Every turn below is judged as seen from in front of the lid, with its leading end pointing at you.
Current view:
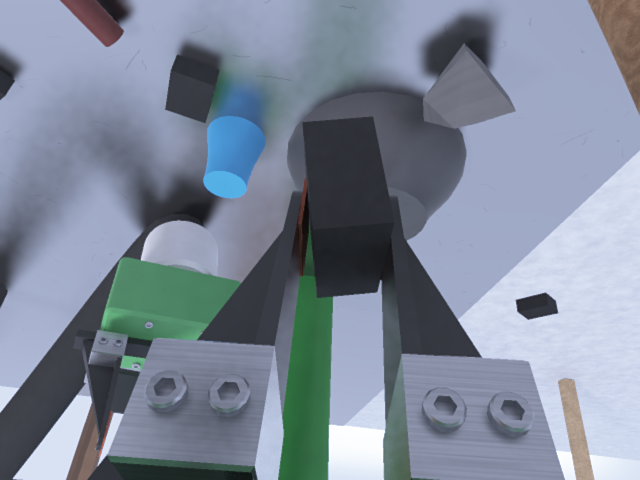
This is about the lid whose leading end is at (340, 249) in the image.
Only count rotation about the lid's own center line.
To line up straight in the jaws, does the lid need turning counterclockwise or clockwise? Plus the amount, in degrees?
9° counterclockwise
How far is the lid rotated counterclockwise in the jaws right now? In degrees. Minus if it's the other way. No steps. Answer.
-9
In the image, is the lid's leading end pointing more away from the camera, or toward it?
away
